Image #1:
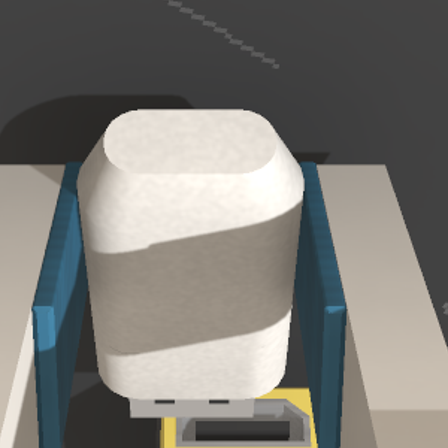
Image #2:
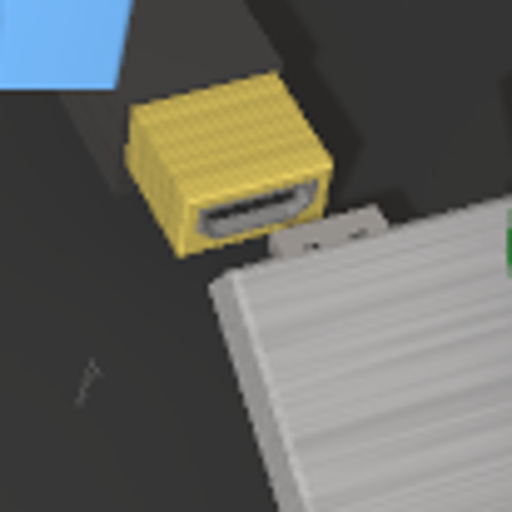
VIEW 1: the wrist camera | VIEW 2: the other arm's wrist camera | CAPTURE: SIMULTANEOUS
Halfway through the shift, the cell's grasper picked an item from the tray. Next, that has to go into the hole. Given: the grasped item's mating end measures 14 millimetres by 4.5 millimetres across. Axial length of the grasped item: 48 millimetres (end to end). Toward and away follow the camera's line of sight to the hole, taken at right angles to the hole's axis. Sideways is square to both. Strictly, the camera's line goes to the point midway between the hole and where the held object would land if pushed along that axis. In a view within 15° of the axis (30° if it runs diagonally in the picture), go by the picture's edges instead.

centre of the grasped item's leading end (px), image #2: (319, 230)
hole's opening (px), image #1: (242, 422)

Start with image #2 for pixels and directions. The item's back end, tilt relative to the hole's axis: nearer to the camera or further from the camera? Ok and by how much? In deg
0°
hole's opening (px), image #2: (256, 211)
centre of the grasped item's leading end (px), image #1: (192, 401)
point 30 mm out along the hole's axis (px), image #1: (250, 283)

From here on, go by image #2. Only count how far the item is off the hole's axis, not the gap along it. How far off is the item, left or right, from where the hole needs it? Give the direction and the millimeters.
5.3 mm right

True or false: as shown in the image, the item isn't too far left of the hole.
True
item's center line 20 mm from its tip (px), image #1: (191, 308)
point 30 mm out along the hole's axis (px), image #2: (366, 394)

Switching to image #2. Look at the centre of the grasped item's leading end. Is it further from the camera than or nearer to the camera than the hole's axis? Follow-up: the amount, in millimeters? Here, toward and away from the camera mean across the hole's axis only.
2.8 mm further

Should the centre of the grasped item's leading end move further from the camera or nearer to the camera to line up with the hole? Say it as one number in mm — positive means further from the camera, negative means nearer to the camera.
-2.8
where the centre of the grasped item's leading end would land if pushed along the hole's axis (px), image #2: (301, 200)
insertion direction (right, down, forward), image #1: [0.00, 0.57, 0.82]
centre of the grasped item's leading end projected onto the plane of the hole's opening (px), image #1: (192, 422)
